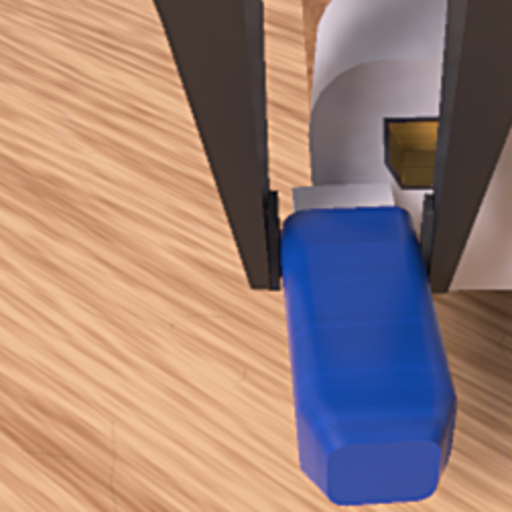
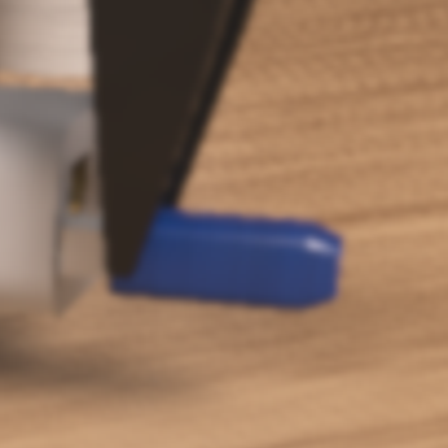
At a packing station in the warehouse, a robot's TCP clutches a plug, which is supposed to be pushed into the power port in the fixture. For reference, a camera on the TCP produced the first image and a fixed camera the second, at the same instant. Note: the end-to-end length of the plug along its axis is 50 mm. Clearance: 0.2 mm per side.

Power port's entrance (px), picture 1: (440, 154)
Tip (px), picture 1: (340, 211)
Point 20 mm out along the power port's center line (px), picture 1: (447, 237)
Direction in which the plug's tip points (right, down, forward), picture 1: [-0.10, -0.74, 0.66]
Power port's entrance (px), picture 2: (78, 186)
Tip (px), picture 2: (64, 245)
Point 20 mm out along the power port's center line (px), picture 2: (183, 193)
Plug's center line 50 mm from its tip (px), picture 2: (339, 268)
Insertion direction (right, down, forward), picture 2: [-0.93, -0.12, 0.36]
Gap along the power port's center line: 1.0 mm
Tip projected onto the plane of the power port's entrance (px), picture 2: (59, 245)
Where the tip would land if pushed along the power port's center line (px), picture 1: (340, 207)
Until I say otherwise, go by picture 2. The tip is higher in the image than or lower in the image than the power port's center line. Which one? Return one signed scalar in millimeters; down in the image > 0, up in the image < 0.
11.3
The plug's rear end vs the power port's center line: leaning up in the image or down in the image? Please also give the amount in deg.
0°
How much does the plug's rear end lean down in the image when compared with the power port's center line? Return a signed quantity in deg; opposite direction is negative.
0
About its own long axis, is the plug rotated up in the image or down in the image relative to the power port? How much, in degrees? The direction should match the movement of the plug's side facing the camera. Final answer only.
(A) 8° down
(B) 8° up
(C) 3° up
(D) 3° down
C
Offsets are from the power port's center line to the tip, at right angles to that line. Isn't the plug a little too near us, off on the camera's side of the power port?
Yes
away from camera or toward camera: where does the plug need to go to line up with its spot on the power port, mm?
away from camera, 12.1 mm
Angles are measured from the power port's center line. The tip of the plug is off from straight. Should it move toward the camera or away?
away
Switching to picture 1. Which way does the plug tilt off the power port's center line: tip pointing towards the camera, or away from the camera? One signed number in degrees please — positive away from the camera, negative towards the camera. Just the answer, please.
-2
